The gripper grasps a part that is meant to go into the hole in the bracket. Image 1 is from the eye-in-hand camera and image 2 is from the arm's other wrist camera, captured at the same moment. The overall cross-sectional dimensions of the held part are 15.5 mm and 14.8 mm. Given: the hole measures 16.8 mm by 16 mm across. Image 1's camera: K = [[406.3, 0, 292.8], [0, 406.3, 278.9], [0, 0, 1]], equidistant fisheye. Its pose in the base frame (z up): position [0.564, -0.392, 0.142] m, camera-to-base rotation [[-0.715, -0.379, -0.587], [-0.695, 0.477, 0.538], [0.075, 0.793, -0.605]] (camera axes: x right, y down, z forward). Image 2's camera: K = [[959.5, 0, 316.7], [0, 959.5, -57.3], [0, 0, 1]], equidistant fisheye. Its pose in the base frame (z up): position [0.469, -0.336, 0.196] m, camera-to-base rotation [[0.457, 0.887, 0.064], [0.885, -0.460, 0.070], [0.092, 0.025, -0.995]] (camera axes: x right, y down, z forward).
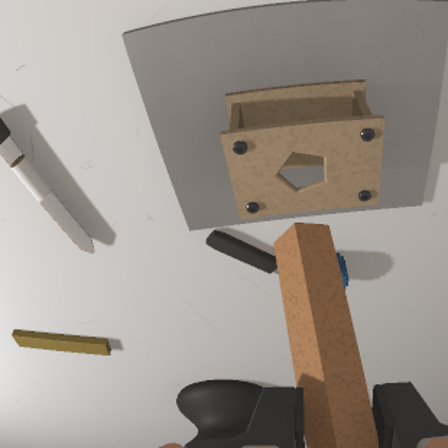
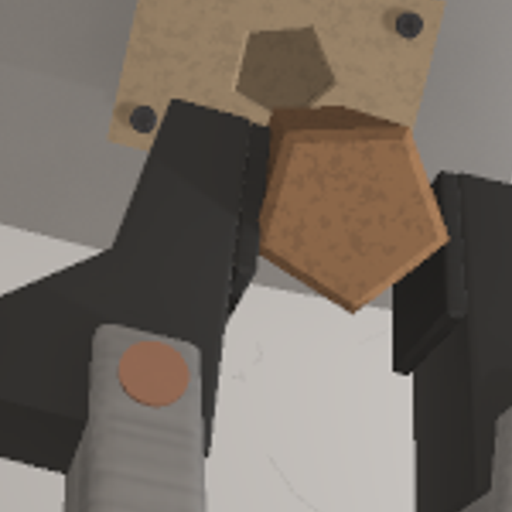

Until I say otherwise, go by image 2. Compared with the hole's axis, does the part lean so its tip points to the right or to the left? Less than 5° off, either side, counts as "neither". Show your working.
Tip at [308, 154]
50 mm back along its center line: [340, 200]
If it were straight, that would be at [356, 290]
The difference has a component of 15.8 px to the left
At about 11.52 px/mm, that's 15.8 / 11.52 = 1.4 mm
Its rear end leans asin(1.4 / 50) = 2° that way, so its tip points to the right
So: neither
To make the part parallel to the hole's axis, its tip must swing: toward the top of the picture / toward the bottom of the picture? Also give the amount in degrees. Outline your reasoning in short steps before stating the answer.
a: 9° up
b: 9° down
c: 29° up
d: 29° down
Tip at [308, 154]
50 mm back along its center line: [340, 200]
If it were straight, that would be at [356, 290]
The difference has a component of 88.6 px toward the top of the picture
At about 10.76 px/mm, that's 88.6 / 10.76 = 8.2 mm
Its rear end leans asin(8.2 / 50) = 9° that way, so its tip points toward the bottom of the picture
So: a
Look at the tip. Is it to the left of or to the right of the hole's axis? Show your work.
Tip at [308, 154], hole at [282, 71]
Gap along the axis ≈ 34.6 mm
Pushed straight in, it lands at [292, 106]
Its miss has a component of 9.4 px to the right
Scale that way ≈ 5.8 px/mm
Offset = 9.4 / 5.8 = 1.6 mm
So: right
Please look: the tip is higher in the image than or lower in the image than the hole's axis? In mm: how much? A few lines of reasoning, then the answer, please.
Tip at [308, 154], hole at [282, 71]
Gap along the axis ≈ 34.6 mm
Pushed straight in, it lands at [292, 106]
Its miss has a component of 34.8 px toward the bottom of the picture
Scale that way ≈ 5.7 px/mm
Offset = 34.8 / 5.7 = 6.1 mm
So: lower, 6.1 mm
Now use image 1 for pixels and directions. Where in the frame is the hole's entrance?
[303, 172]
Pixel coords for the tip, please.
[303, 236]
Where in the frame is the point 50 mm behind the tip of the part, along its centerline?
[340, 423]
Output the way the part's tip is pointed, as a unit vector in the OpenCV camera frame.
[-0.15, -0.87, 0.48]
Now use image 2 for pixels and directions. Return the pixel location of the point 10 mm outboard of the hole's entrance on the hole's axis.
[286, 81]
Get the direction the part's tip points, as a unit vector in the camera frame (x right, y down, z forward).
[-0.06, 0.14, 0.99]
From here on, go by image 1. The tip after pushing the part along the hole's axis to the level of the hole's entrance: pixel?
[293, 160]
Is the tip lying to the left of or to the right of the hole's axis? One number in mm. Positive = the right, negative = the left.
-2.8
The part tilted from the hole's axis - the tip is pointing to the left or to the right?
left
